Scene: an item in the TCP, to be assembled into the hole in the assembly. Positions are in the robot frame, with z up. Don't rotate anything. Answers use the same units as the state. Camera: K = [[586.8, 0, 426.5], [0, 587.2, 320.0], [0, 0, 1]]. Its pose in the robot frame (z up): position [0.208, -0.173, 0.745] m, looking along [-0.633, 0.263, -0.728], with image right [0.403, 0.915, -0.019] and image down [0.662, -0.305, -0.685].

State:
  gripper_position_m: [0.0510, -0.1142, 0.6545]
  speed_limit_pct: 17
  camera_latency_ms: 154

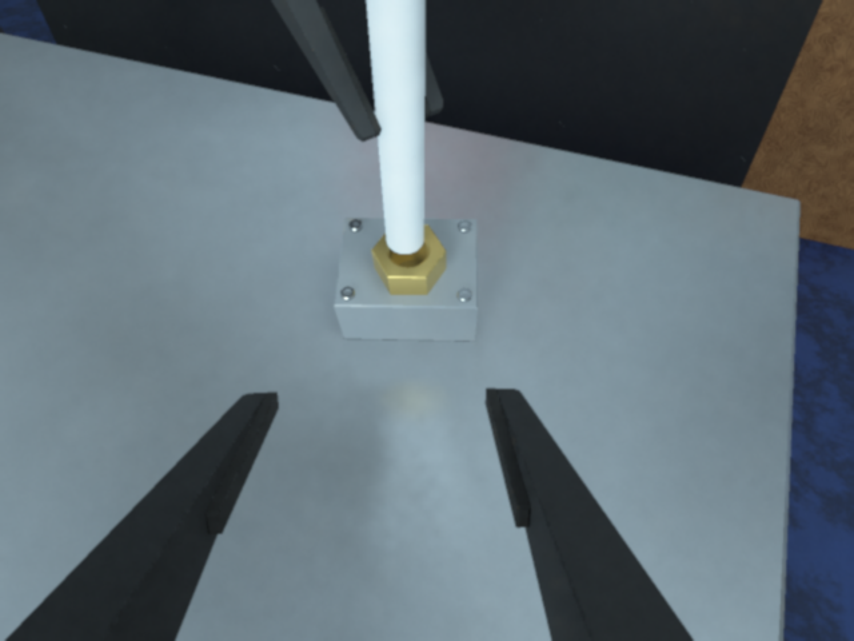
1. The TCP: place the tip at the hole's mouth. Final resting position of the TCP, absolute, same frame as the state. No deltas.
[0.0496, -0.1125, 0.6472]

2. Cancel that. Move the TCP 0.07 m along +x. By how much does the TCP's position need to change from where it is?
[0.0700, 0.0000, 0.0000]

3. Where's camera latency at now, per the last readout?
154 ms
